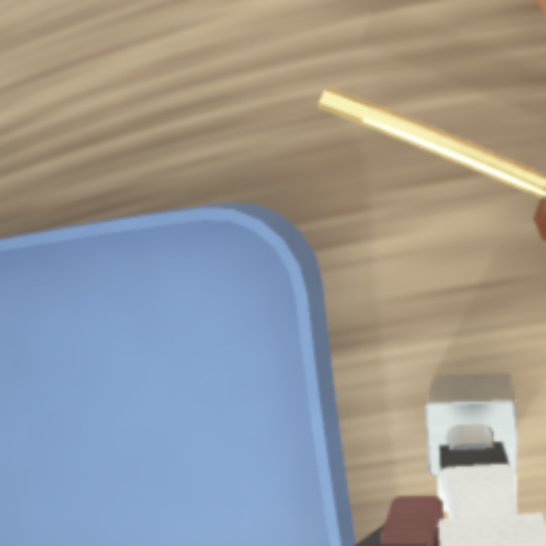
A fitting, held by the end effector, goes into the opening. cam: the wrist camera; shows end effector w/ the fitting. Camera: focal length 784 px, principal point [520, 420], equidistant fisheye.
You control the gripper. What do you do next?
Tilt the fitting's tail end 5° to the left, pivoting on its leading end. Move the fitting 0.6 mm to the right and 4.4 mm further from the camera. Then push it straight in.

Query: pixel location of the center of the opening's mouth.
[471, 439]

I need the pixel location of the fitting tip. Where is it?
[468, 439]

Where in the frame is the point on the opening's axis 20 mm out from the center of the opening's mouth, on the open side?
[470, 478]

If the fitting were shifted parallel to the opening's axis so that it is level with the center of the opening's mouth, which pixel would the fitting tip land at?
[469, 419]
